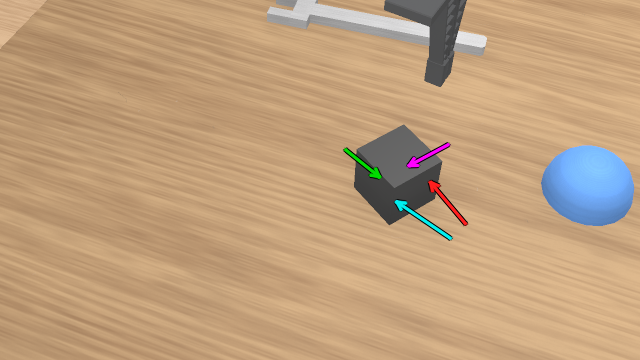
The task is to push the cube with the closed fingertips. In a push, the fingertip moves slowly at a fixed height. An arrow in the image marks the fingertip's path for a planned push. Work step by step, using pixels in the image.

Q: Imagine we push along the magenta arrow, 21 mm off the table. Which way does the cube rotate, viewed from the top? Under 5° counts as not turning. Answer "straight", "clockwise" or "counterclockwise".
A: Center of mass: (396, 174)
Path: (448, 144) to (408, 165)
The line of the push goes through the center of mass.
That leaves almost no lever to turn it.
Answer: straight
